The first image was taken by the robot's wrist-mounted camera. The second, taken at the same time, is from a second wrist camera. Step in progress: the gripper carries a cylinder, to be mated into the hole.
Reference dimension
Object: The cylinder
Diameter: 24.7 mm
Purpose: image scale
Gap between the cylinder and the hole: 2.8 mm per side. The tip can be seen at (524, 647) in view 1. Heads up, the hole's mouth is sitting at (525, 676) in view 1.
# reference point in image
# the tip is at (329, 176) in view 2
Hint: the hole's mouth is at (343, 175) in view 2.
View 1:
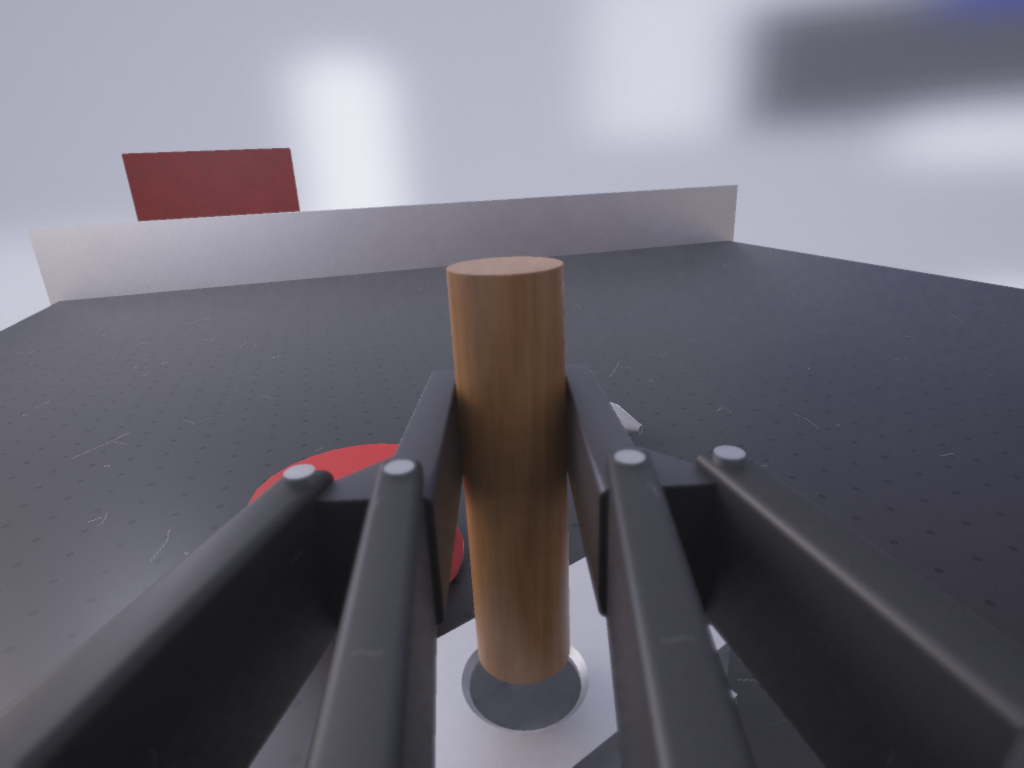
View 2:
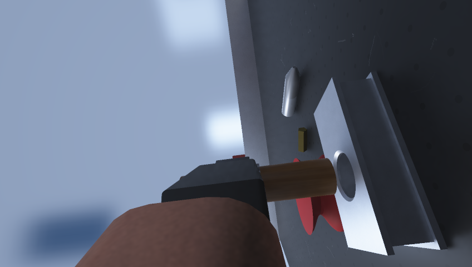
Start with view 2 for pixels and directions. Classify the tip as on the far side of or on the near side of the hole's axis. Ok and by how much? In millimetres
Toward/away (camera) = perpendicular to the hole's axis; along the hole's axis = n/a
1.2 mm to the far side

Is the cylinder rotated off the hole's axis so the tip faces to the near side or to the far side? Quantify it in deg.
0°
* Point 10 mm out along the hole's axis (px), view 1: (523, 647)
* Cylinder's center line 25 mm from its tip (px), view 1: (520, 569)
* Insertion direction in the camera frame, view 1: [0.04, 0.94, 0.34]
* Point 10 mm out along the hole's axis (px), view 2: (328, 177)
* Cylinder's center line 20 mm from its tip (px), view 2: (300, 179)
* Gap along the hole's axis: 8.7 mm
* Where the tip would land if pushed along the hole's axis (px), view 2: (342, 174)
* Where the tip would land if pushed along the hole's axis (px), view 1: (525, 672)
